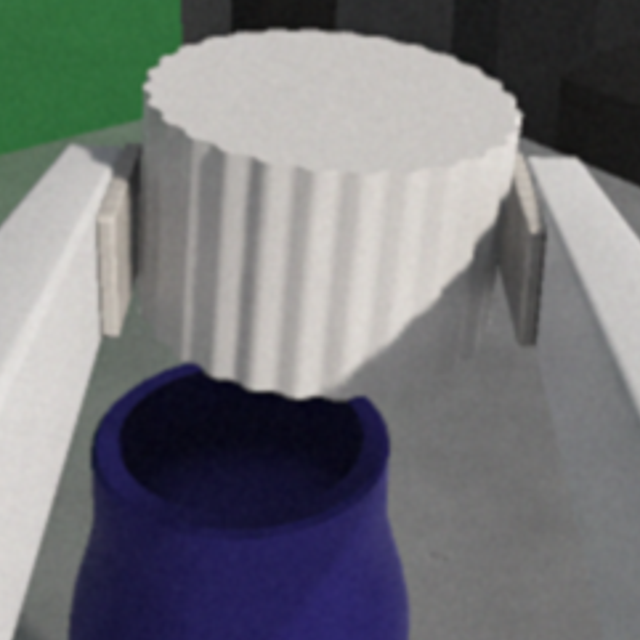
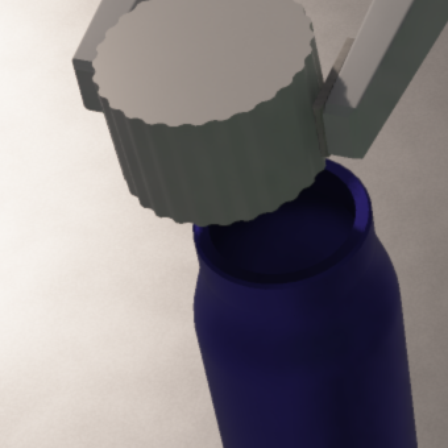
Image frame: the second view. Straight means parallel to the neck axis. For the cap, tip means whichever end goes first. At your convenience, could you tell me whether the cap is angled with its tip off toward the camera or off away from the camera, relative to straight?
Toward

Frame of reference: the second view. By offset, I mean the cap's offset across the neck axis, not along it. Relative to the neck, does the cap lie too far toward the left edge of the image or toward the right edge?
It lies too far toward the left edge.

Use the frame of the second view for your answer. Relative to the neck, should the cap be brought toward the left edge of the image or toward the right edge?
It should be brought toward the right edge.

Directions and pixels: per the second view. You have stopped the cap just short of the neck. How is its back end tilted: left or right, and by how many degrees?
Left, 2°

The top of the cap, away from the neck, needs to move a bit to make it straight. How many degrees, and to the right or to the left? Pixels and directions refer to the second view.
2° to the right

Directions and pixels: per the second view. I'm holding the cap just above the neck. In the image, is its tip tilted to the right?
Yes

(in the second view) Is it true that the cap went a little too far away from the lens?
Yes

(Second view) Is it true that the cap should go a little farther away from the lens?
No

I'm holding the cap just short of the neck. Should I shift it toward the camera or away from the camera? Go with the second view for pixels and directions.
I should shift it toward the camera.
